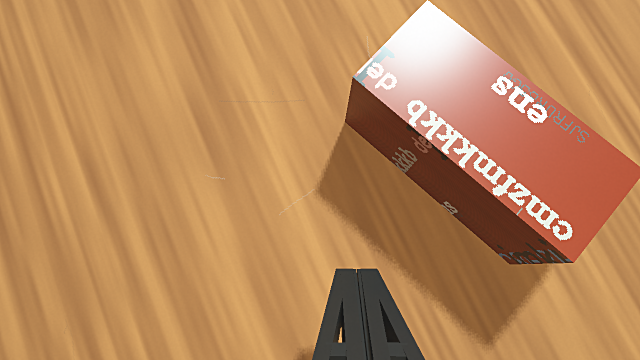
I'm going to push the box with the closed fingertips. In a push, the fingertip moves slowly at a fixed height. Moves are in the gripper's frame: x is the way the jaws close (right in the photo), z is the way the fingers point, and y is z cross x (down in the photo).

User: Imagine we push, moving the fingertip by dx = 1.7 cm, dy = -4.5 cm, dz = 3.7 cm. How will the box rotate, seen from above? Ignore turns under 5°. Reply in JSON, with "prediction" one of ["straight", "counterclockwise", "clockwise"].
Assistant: {"prediction": "clockwise"}

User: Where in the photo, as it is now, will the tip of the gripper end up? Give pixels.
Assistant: (412, 78)

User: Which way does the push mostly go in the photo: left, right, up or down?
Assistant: up

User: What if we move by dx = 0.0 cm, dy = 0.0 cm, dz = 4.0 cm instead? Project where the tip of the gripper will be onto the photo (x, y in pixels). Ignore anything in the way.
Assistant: (347, 202)

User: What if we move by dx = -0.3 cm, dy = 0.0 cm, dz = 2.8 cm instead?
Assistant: (340, 222)

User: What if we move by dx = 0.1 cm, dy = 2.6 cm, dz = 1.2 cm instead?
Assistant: (354, 318)

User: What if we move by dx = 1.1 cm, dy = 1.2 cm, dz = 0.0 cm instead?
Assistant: (392, 314)

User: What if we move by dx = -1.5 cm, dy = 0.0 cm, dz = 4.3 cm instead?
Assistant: (304, 199)
